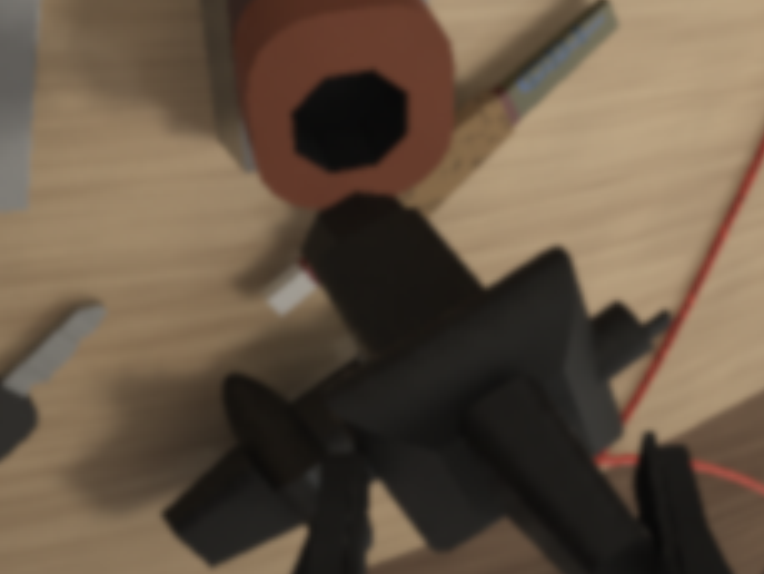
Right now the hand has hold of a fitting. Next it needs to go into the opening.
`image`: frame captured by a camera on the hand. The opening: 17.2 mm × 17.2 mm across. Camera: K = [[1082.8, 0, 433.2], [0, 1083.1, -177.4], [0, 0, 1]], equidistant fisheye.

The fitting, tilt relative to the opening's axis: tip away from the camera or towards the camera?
towards
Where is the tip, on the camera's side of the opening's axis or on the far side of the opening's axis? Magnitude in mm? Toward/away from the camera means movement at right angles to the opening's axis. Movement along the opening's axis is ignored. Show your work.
Tip at [353, 234], opening at [351, 123]
Gap along the axis ≈ 14.3 mm
Pushed straight in, it lands at [328, 173]
Its miss has a component of 38.5 px away from the camera
Scale that way ≈ 5.41 px/mm
Offset = 38.5 / 5.41 = 7.1 mm
So: 7.1 mm to the far side
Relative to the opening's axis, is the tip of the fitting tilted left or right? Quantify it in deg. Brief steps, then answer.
Tip at [353, 234]
50 mm back along its center line: [558, 497]
If it were straight, that would be at [479, 526]
The difference has a component of 82.9 px right
At about 9.67 px/mm, that's 82.9 / 9.67 = 8.6 mm
Its rear end leans asin(8.6 / 50) = 10° that way, so its tip points left
So: 10° left
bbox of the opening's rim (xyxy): [291, 69, 409, 173]
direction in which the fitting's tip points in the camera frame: [-0.48, -0.30, 0.83]
